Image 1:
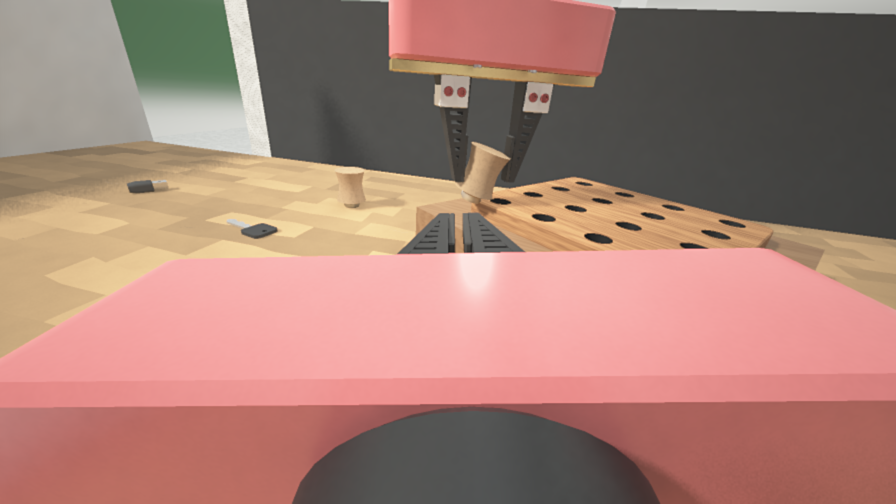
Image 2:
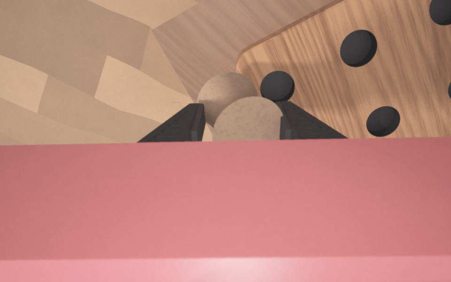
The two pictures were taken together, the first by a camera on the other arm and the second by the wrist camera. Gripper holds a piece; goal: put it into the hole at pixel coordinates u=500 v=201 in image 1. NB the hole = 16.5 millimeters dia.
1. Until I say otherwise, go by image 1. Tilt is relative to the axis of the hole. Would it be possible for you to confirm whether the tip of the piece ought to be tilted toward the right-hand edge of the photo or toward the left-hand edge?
It ought to be tilted toward the right-hand edge.

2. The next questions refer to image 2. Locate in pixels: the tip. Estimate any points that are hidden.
(223, 97)

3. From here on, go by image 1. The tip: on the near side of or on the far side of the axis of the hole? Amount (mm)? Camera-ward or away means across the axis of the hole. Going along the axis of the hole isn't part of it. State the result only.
near side, 12 mm

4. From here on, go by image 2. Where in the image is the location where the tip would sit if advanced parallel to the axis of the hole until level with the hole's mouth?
(224, 95)

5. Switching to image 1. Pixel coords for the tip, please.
(470, 199)

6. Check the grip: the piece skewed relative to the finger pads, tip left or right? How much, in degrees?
left, 17°

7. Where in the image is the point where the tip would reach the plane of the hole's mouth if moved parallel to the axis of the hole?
(469, 203)

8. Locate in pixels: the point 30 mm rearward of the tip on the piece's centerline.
(486, 160)

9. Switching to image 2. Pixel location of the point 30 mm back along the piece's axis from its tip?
(243, 124)

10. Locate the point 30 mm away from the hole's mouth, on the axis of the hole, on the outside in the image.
(286, 109)

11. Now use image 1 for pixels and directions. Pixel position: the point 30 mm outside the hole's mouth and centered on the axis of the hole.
(506, 161)

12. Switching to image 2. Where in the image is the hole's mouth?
(277, 87)

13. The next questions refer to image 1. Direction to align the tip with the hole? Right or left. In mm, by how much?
right, 23 mm

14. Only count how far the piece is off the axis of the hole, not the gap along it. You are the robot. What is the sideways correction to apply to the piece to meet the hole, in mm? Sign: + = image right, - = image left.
+23 mm

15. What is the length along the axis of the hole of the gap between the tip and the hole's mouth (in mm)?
3 mm

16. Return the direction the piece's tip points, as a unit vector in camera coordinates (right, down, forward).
[-0.36, 0.83, 0.42]

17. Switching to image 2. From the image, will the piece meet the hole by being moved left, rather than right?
No

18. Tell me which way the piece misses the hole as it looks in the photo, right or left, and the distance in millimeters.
Left, 26 millimeters
